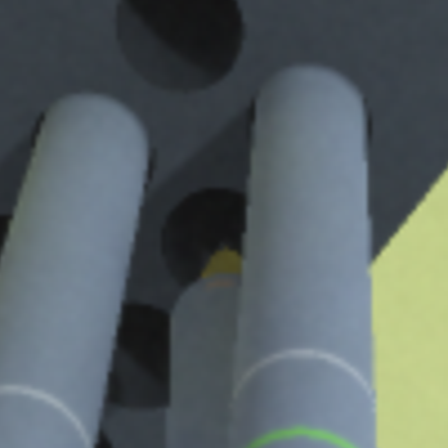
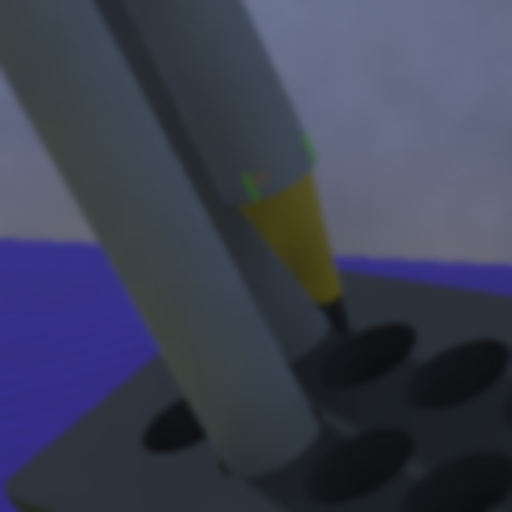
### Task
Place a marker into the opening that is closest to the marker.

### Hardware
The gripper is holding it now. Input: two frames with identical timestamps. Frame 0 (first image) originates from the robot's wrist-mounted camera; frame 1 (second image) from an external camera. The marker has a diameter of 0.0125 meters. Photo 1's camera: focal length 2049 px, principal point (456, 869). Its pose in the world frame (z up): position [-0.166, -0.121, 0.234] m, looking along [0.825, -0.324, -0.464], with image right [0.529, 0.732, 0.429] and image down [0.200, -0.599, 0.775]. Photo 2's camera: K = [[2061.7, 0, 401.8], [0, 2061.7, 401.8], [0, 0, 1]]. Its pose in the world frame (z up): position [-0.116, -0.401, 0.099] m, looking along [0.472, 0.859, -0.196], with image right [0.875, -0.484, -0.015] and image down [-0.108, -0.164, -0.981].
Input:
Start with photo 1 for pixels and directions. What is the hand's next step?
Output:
Tilt the marker's tail end 3.1° left, pivoting on its leading end. Shift the marker 0.5 mm left and 1.6 mm away from the camera. Then push it straight in.
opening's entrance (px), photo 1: (221, 246)
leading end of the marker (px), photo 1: (225, 245)
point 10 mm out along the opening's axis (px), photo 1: (217, 281)
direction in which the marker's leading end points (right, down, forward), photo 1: [-0.10, -0.63, 0.77]
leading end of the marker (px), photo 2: (346, 333)
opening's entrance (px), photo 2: (366, 355)
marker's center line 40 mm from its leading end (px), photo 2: (208, 51)
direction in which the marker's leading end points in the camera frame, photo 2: [0.39, 0.81, 0.43]
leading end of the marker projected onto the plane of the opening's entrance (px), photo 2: (357, 355)
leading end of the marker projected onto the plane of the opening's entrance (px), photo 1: (226, 234)
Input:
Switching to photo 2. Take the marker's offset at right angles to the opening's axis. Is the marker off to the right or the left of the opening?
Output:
It's off to the left.
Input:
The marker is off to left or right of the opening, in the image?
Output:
Left
